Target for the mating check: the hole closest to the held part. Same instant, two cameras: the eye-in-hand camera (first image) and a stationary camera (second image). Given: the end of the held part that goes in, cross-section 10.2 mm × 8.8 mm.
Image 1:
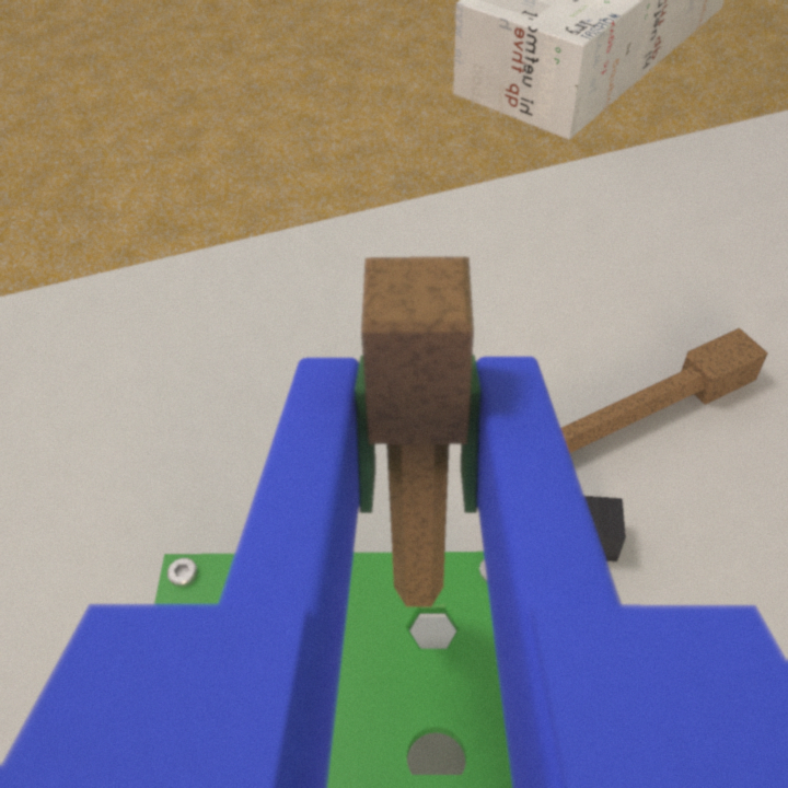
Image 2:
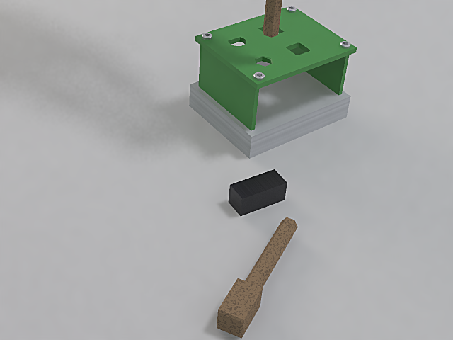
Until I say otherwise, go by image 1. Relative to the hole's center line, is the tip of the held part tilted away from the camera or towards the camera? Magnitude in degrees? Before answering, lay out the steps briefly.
If it were straight, the held part would be seen about 27° from end-on
It's seen about 27° from end-on
Its rear end leans 27 - 27 = 0°
So: 0°

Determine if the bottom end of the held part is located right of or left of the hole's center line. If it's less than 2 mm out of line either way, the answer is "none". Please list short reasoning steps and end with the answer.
Tip at (418, 587), hole at (433, 626)
Gap along the axis ≈ 19.0 mm
Pushed straight in, it lands at (418, 627)
Its miss has a component of 14.2 px left
Scale that way ≈ 4.51 px/mm
Offset = 14.2 / 4.51 = 3.1 mm
So: left
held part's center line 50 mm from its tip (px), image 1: (417, 439)
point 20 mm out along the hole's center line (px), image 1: (434, 583)
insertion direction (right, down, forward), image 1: [0.02, 0.65, 0.76]
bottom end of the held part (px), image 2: (270, 33)
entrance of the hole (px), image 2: (263, 61)
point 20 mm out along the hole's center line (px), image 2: (266, 33)
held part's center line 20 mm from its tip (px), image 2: (273, 3)
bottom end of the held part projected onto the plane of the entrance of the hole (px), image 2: (267, 59)
